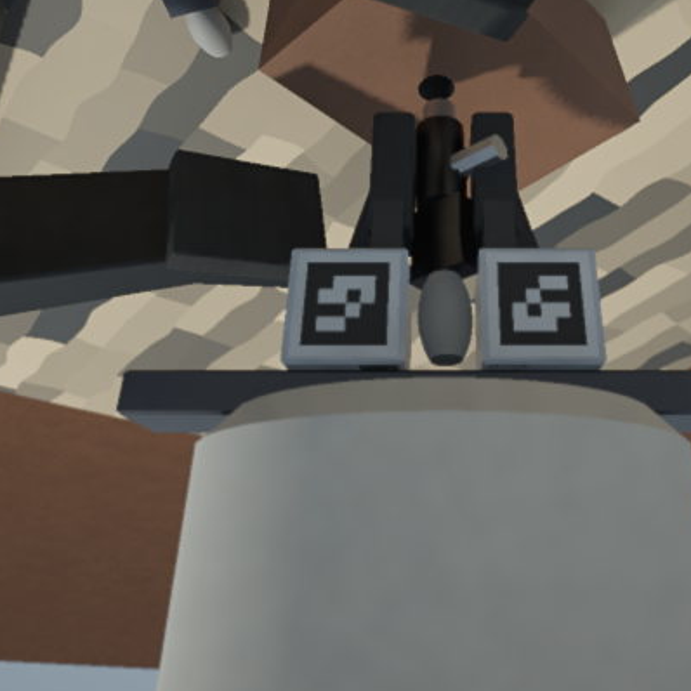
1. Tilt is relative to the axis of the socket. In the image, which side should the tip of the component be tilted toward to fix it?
Left

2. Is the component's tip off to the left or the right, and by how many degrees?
The right, 3°

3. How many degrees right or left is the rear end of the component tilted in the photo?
3° left.

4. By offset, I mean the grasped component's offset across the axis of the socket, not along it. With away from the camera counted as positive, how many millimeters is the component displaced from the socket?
-2.0 mm

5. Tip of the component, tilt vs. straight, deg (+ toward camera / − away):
5°

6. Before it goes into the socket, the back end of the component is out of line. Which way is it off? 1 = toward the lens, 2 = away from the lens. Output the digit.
2

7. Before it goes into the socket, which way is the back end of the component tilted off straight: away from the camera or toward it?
The back end is tilted 5° away from the camera.
